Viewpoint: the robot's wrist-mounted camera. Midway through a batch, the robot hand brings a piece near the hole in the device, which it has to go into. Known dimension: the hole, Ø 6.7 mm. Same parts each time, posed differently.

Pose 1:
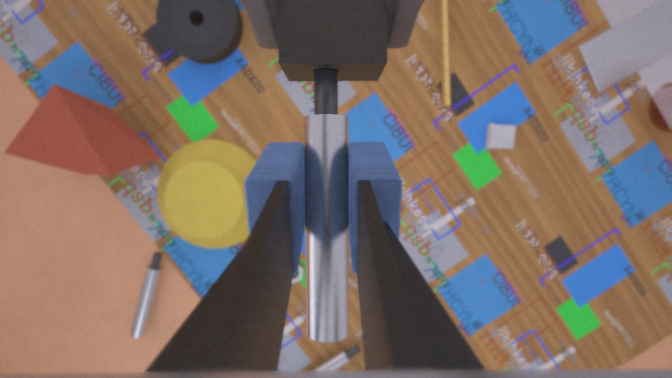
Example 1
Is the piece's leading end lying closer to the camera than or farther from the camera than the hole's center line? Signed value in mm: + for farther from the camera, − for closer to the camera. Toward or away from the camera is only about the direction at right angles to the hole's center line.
0.0

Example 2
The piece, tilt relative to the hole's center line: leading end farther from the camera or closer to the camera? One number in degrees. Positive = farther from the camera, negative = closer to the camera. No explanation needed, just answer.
0

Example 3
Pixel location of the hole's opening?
(325, 71)

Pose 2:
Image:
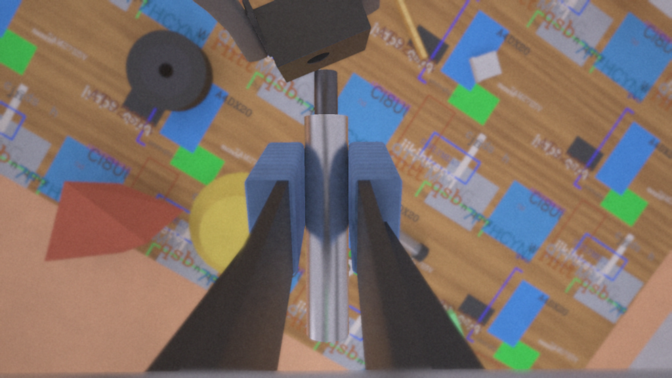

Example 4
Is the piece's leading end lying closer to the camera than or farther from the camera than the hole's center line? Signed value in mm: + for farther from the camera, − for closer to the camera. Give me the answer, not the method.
-5.7

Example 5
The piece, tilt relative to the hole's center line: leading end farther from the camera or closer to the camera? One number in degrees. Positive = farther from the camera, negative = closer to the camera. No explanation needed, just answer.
2

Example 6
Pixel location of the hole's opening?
(318, 58)

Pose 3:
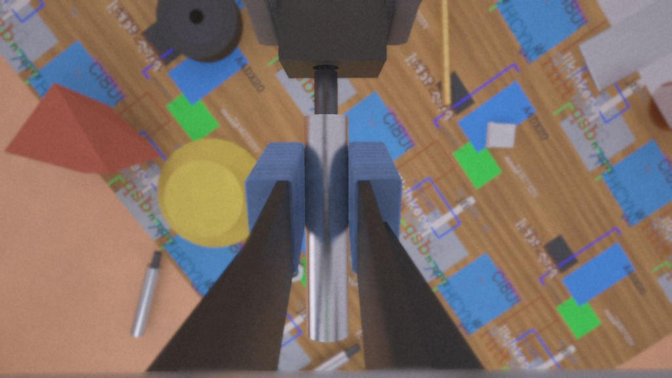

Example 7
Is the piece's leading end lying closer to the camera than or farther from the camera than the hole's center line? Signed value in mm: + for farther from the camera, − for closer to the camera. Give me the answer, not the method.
0.0

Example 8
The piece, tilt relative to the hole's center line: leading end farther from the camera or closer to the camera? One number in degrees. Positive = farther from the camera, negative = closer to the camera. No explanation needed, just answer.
0

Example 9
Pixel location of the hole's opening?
(325, 68)

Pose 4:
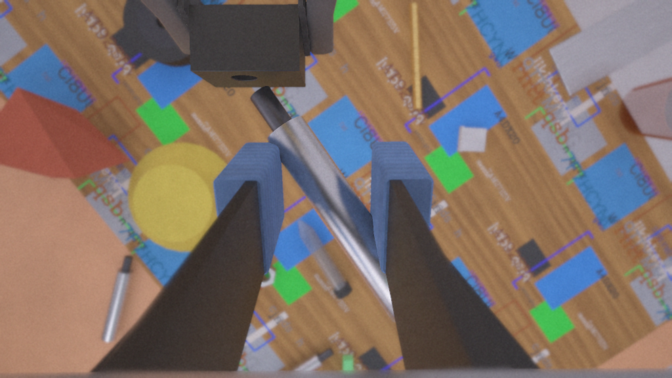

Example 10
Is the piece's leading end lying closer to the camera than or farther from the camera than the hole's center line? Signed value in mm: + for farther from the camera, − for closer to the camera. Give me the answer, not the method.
1.5

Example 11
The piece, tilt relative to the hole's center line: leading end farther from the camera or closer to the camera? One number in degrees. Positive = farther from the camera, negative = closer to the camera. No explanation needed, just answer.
11

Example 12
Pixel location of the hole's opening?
(244, 78)
